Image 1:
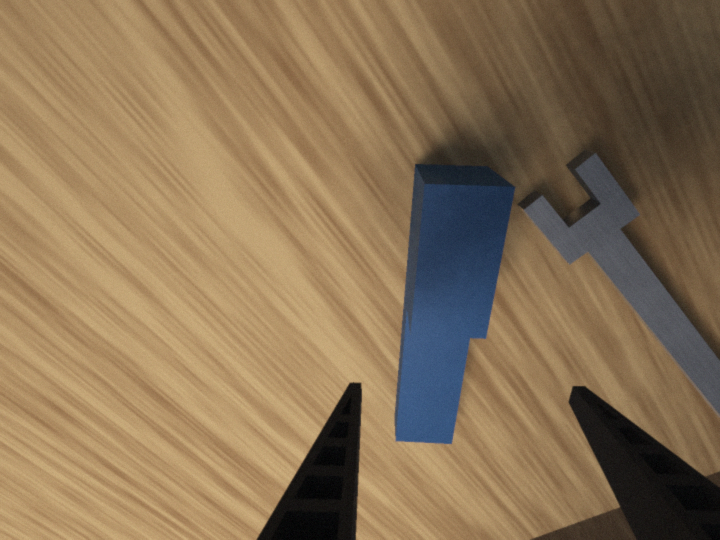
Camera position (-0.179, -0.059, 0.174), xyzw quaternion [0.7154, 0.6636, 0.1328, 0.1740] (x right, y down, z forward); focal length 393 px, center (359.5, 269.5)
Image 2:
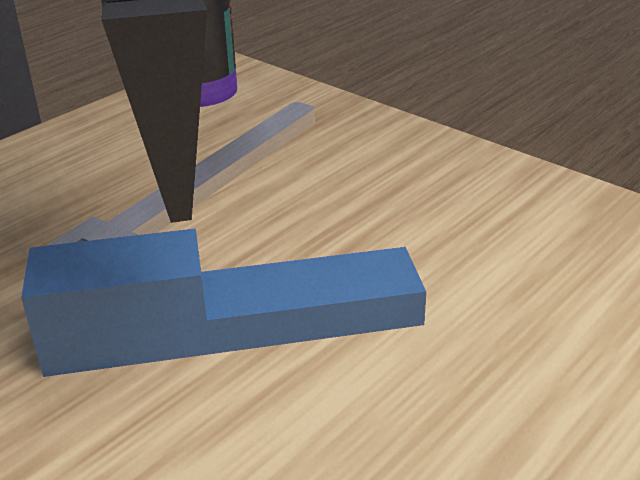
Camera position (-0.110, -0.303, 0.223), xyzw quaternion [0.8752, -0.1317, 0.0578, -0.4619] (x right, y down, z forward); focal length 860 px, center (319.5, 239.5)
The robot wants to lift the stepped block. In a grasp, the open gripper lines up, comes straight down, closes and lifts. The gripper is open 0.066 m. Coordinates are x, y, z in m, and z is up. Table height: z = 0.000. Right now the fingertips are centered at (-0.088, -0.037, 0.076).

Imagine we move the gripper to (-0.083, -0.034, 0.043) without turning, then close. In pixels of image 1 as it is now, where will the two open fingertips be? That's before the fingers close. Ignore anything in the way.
(372, 341) and (538, 343)

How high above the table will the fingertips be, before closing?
0.043 m

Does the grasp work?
No.
